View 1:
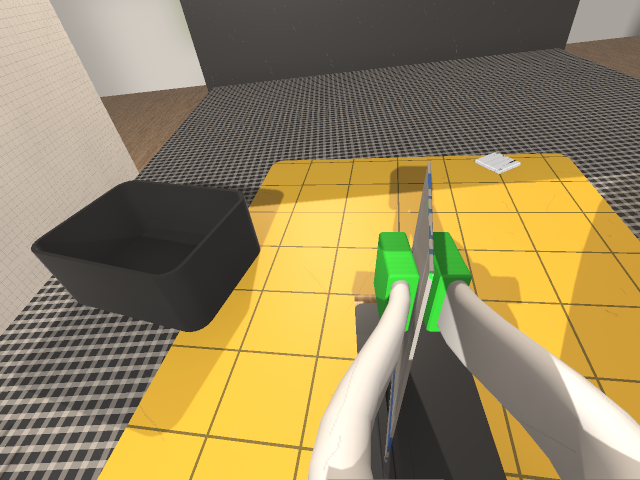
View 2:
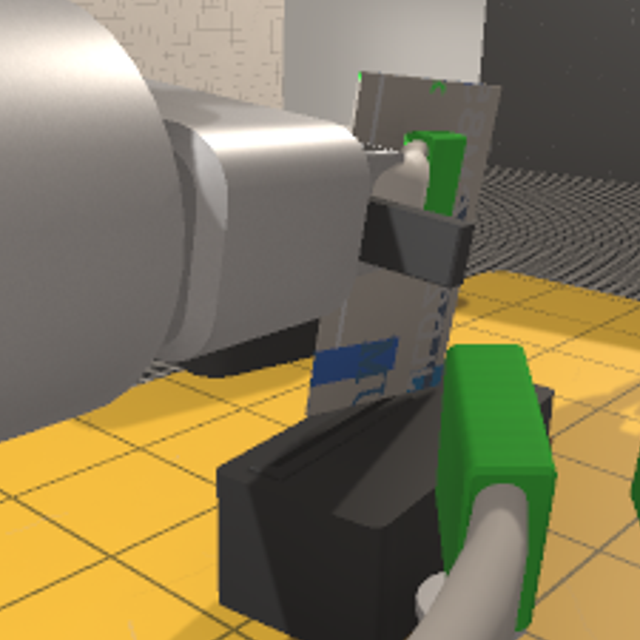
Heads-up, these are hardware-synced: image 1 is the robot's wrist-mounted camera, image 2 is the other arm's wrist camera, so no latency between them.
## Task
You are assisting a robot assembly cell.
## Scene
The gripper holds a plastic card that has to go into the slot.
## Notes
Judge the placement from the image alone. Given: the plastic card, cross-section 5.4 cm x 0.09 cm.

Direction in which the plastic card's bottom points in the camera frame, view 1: [0.00, 0.80, 0.59]
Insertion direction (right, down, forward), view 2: [-0.03, 0.93, 0.37]
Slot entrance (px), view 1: [394, 440]
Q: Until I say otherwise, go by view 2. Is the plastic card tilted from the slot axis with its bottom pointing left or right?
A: Left
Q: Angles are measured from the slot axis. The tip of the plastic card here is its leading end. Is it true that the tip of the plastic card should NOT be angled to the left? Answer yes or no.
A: yes
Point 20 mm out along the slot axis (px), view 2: [340, 357]
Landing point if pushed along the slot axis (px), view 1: [391, 393]
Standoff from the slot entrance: 2.6 mm
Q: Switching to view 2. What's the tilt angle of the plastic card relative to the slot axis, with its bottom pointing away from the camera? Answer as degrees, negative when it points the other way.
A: -1
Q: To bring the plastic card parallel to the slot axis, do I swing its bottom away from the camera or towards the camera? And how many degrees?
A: 1° away
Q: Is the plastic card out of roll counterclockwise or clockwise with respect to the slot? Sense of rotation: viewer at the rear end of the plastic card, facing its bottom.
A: Clockwise
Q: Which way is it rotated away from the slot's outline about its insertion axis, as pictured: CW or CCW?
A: CW
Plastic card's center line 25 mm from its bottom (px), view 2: [392, 314]
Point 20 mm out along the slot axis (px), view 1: [396, 417]
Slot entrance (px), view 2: [337, 428]
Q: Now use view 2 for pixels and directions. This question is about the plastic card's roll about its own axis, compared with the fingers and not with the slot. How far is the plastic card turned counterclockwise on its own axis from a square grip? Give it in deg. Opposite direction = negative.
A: -13
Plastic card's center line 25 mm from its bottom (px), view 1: [399, 351]
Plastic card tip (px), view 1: [391, 390]
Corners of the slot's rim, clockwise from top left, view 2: [269, 464], [387, 395], [395, 397], [278, 467]
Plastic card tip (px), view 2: [376, 399]
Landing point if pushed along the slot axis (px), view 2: [376, 408]
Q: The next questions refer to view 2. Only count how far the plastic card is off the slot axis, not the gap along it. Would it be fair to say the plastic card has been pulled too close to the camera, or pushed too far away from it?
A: pushed
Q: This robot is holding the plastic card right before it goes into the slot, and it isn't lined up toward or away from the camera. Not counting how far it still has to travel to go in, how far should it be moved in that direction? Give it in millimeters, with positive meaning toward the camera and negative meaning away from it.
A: +14.6 mm
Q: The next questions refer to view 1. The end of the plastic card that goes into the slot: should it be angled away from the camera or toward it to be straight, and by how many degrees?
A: Away from the camera, 5°
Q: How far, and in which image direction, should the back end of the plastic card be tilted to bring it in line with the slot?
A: 5° to the left
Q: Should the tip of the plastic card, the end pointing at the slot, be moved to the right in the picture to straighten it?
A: Yes
